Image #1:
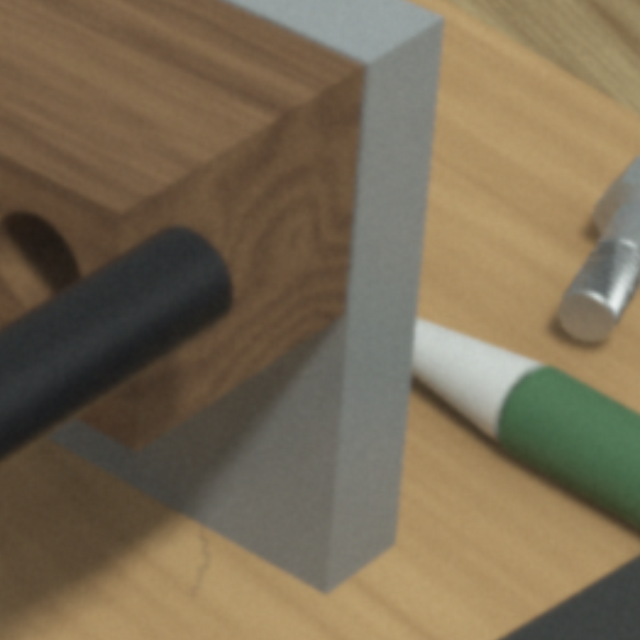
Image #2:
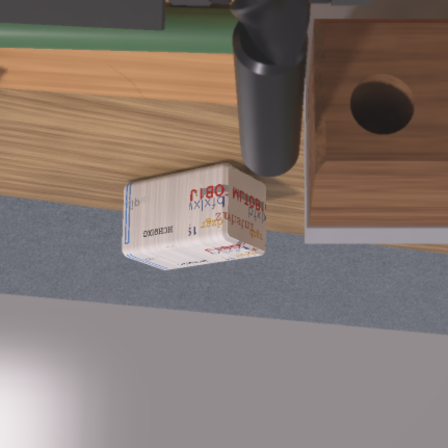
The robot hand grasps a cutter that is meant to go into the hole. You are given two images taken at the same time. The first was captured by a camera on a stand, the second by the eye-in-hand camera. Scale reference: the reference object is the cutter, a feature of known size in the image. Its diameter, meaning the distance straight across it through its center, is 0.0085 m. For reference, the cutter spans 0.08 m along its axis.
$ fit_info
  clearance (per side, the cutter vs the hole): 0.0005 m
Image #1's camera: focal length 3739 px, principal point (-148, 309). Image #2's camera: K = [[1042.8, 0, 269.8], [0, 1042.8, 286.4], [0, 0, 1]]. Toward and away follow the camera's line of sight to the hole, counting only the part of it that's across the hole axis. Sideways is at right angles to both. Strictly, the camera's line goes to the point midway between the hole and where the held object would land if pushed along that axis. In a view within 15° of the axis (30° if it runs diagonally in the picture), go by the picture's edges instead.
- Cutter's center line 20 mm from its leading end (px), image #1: (20, 383)
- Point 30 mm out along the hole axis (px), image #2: (409, 4)
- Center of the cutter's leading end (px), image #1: (197, 271)
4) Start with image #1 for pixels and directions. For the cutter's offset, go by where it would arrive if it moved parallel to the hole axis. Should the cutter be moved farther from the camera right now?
Yes
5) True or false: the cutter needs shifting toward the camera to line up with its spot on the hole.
False
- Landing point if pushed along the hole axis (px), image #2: (270, 151)
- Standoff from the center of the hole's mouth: 0 mm
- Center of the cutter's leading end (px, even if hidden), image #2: (270, 150)
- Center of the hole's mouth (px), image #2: (382, 104)
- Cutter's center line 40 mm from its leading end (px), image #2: (270, 20)
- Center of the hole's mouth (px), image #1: (37, 265)
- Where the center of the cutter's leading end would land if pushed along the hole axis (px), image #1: (198, 270)
